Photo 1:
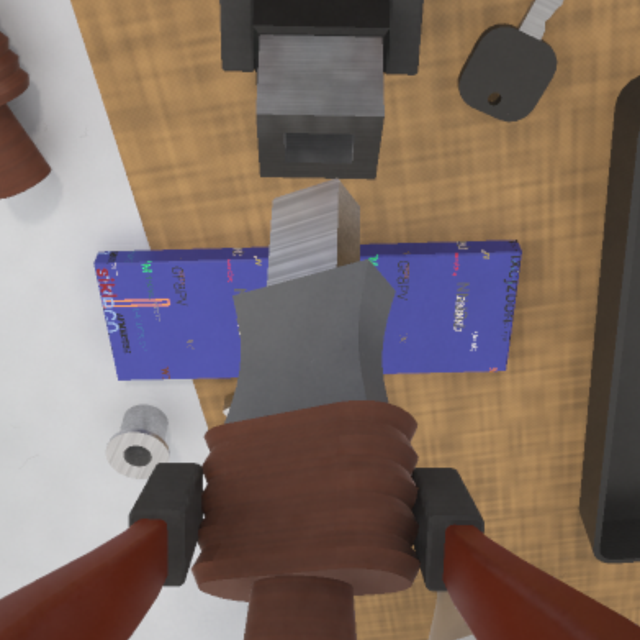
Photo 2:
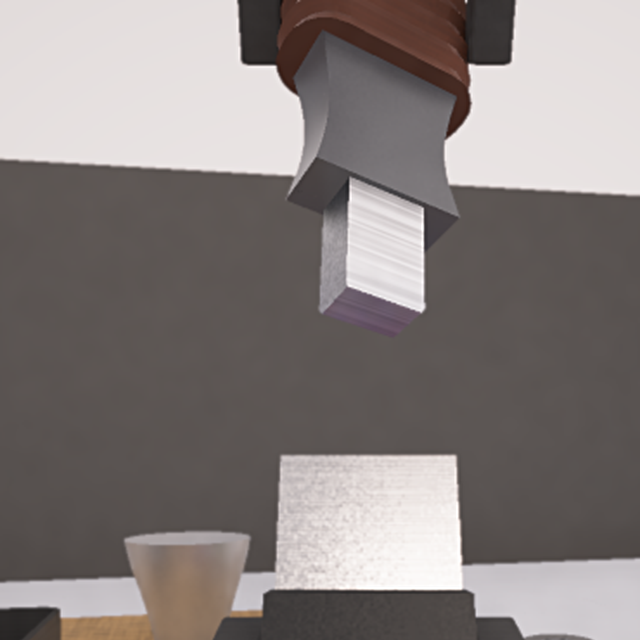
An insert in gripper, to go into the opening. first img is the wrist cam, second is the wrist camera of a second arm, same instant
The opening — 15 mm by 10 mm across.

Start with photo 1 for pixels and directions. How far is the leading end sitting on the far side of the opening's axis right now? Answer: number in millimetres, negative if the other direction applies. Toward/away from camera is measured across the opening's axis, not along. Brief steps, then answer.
Photo 1: leading end at (316, 201), opening at (318, 148)
Photo 2: leading end at (371, 313), opening at (367, 487)
Let g be the gap along the axis, d the offset away from photo 1's camera, and s the offset to the right in photo 1
s ≈ -0.3 mm
In photo 1 it looks 9.7 mm out along the axis: 0.79 g + 0.61 d = 9.7
In photo 2 it looks 27.7 mm out along the axis: 0.89 g - 0.45 d + 0.01 s = 27.7
Solving: g = 23.7 mm, d = -14.8 mm
=> -14.8

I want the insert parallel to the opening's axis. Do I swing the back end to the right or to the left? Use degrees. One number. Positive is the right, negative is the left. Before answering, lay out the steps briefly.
Leading end at (316, 201)
50 mm back along its center line: (307, 447)
If it were straight, that would be at (313, 453)
The difference has a component of 5.8 px to the left
At about 6.08 px/mm, that's 5.8 / 6.08 = 1.0 mm
Its back end leans asin(1.0 / 50) = 1° that way, so its leading end points to the right
=> 1

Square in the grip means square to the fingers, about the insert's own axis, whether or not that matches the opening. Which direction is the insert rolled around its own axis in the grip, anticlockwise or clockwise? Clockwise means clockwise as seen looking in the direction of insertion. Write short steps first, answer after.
Across its leading end, its midline runs from (286, 210) to (348, 191)
Square in the fingers, that would run from (281, 199) to (351, 202)
So it's rolled about 29° anticlockwise
=> Anticlockwise

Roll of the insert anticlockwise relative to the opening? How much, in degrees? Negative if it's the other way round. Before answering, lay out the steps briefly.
Across its leading end, its midline runs from (286, 210) to (348, 191)
Matched to the opening, that would run from (281, 199) to (351, 202)
So it's rolled about 30° anticlockwise
=> 30

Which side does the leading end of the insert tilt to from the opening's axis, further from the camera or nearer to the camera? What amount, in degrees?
Further, 3°

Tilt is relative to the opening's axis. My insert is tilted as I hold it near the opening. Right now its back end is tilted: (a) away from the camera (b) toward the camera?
b
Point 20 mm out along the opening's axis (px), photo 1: (317, 226)
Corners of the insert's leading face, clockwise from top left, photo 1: (274, 198), (337, 177), (358, 204), (297, 222)
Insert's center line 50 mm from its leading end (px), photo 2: (376, 76)
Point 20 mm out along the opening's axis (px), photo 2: (367, 383)
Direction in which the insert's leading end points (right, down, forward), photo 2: [-0.02, 0.93, -0.36]
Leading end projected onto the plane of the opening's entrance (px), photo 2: (372, 443)
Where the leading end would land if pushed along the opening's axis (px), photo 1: (317, 102)

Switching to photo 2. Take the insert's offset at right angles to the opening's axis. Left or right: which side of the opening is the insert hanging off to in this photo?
right
